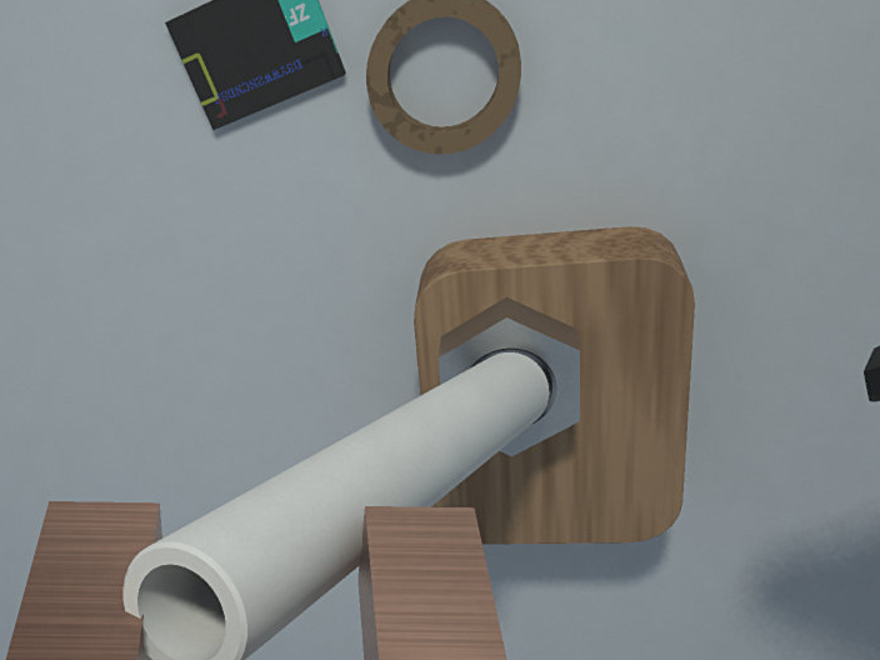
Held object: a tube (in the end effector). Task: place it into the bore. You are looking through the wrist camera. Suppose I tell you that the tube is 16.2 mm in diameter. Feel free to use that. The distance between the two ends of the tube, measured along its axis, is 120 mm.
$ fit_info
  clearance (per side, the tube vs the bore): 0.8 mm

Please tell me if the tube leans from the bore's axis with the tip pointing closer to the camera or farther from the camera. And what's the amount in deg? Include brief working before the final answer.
Tip at (510, 390)
50 mm back along its center line: (421, 451)
If it were straight, that would be at (511, 530)
The difference has a component of 66.4 px closer to the camera
At about 5.03 px/mm, that's 66.4 / 5.03 = 13.2 mm
Its back end leans asin(13.2 / 50) = 15° that way, so its tip points farther from the camera
Answer: 15 degrees farther

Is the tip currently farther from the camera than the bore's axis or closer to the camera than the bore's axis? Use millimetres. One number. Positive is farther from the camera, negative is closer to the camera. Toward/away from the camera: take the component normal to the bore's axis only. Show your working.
Tip at (510, 390), bore at (509, 389)
Gap along the axis ≈ 3.3 mm
Pushed straight in, it lands at (510, 383)
Its miss has a component of 6.3 px closer to the camera
Scale that way ≈ 4.2 px/mm
Offset = 6.3 / 4.2 = 1.5 mm
Answer: -1.5
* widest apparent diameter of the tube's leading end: 78 px
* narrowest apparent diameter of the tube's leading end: 74 px
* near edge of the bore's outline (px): (509, 351)
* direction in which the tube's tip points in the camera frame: [0.48, -0.25, 0.84]
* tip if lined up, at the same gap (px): (509, 397)
